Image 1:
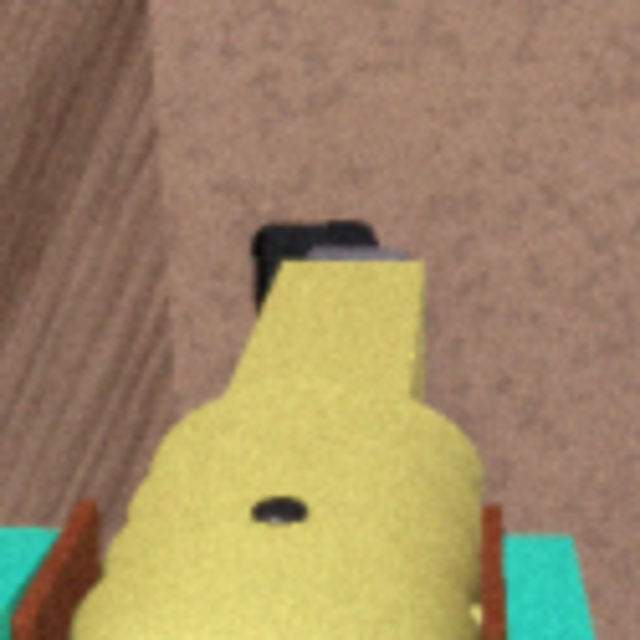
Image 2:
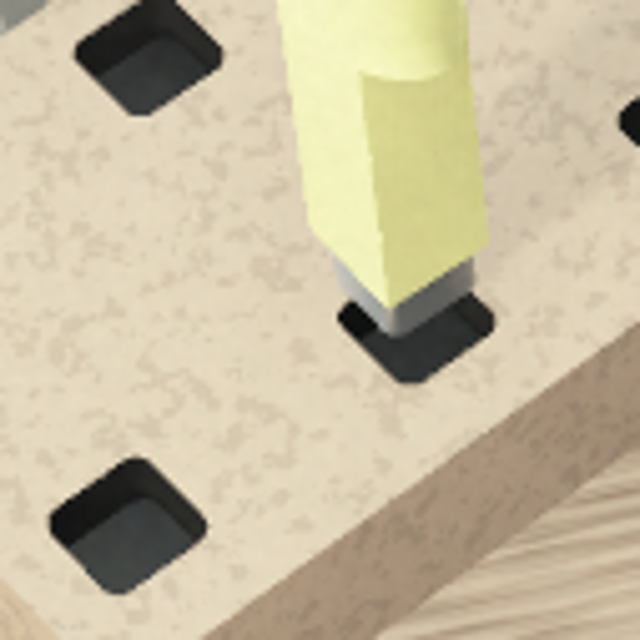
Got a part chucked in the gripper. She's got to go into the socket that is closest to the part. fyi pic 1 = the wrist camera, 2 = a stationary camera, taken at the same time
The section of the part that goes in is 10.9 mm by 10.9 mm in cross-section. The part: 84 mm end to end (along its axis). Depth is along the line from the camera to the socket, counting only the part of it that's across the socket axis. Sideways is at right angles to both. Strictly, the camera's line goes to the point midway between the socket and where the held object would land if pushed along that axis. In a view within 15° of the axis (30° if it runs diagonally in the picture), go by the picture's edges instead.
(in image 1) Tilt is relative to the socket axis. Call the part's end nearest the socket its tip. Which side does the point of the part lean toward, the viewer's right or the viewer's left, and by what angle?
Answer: The viewer's left, 2°

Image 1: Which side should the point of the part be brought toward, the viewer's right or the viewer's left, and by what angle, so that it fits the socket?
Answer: The viewer's right, 2°

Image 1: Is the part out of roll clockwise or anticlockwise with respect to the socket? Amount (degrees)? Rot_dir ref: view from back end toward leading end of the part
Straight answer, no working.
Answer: clockwise, 2°
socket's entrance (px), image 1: [316, 283]
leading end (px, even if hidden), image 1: [359, 301]
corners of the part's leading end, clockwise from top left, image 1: [306, 250], [412, 251], [412, 353], [307, 351]
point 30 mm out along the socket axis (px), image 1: [272, 380]
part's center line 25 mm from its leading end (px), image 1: [339, 385]
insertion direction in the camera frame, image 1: [0.06, -0.18, 0.98]
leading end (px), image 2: [405, 281]
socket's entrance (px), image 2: [417, 319]
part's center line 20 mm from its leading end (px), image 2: [390, 159]
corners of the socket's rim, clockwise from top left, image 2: [328, 315], [426, 246], [505, 323], [407, 393]
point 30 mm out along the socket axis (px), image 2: [397, 141]
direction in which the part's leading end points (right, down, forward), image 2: [0.05, 0.66, 0.75]
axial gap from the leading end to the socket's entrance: 0 mm
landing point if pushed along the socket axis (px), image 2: [405, 282]
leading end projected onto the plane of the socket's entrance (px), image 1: [359, 301]

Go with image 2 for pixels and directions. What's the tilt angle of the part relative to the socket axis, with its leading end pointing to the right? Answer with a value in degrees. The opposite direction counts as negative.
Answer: 0
